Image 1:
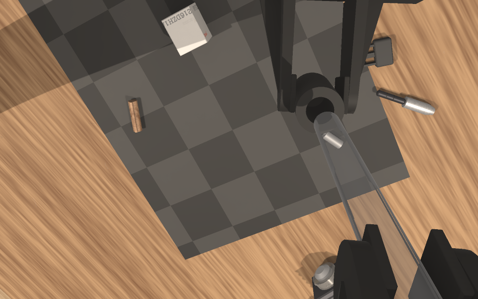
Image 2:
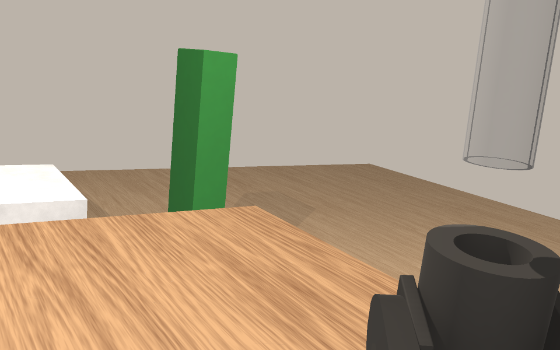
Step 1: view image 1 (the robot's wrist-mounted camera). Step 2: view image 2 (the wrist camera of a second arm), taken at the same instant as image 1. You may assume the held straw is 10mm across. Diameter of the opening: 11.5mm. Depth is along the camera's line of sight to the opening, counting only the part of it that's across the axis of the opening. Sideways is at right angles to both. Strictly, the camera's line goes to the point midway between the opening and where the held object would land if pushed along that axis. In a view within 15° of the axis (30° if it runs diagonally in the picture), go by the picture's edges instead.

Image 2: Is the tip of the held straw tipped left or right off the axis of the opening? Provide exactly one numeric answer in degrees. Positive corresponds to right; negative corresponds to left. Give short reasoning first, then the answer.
Tip at (497, 162)
10 mm back along its center line: (507, 95)
If it were straight, that would be at (510, 96)
The difference has a component of 3.1 px left
At about 7.46 px/mm, that's 3.1 / 7.46 = 0.4 mm
Its back end leans asin(0.4 / 10) = 2° that way, so its tip points right
Answer: 2
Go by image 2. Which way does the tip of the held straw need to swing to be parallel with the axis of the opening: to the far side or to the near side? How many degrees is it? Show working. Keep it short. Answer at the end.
If it were straight, the held straw would be seen about 79° from end-on
It's seen about 81° from end-on
Its back end leans 81 - 79 = 2° to the far side, so its tip points to the near side
Answer: 2 degrees to the far side
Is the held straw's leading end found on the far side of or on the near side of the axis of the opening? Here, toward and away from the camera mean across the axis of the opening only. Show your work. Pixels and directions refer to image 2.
Image 2: tip at (497, 162), opening at (492, 248)
Image 1: tip at (326, 124), opening at (320, 110)
Let g be the gap along the axis, d the offset away from image 2's camera, and s the offset to the right in image 2
s ≈ -1.8 mm
In image 2 it looks 12.6 mm out along the axis: 0.94 g + 0.35 d = 12.6
In image 1 it looks 0.1 mm across the axis (right is positive): -0.79 d - 0.61 s = 0.1
Solving: g = 12.9 mm, d = 1.3 mm
Answer: far side
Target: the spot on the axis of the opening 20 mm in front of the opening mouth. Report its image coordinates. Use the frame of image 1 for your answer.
(326, 124)
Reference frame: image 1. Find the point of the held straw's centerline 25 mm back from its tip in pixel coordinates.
(338, 149)
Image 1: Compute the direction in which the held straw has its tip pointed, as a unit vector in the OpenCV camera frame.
[0.03, -0.38, 0.92]
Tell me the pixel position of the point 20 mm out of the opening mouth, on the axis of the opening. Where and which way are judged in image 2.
(519, 119)
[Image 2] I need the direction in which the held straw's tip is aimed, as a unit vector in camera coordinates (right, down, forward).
[-0.06, 0.97, 0.23]
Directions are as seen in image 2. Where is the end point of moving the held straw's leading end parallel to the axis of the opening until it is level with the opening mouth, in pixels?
(480, 242)
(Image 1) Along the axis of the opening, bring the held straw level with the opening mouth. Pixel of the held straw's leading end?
(322, 115)
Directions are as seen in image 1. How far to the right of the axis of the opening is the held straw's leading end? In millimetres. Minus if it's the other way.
0.1
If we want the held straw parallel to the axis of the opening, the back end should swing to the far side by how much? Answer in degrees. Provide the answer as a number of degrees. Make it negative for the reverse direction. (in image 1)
-3
